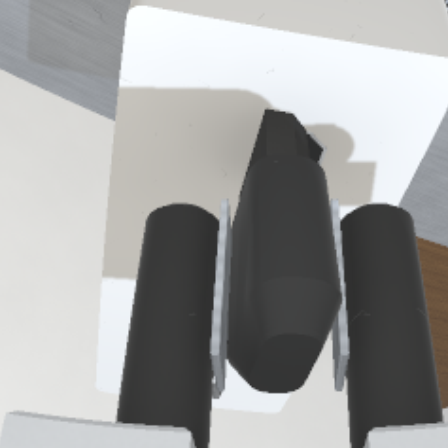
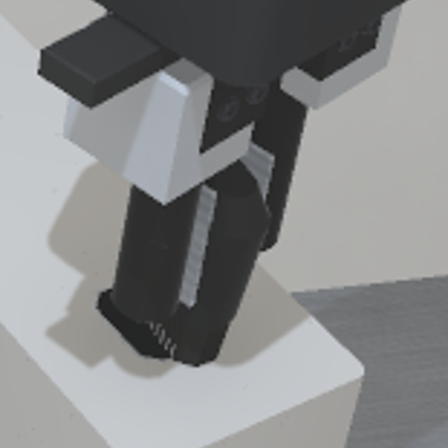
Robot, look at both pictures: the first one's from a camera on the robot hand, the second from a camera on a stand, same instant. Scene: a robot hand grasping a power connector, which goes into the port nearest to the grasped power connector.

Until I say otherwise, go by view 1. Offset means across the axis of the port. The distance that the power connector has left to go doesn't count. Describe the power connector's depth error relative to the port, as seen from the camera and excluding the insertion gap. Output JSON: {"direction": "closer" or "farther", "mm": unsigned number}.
{"direction": "closer", "mm": 6}
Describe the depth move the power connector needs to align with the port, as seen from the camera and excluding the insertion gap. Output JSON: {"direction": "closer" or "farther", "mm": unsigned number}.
{"direction": "farther", "mm": 6}
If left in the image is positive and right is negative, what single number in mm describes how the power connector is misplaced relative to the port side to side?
+3 mm
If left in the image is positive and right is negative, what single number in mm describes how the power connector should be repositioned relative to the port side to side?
-3 mm
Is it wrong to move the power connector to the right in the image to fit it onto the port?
No
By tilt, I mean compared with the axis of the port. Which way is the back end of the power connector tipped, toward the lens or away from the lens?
Toward the lens
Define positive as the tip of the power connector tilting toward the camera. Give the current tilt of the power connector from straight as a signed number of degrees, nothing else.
-8
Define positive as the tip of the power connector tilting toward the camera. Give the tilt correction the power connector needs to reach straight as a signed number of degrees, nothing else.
8
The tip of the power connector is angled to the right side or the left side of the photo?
It is angled to the left side.
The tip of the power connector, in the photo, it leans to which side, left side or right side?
left
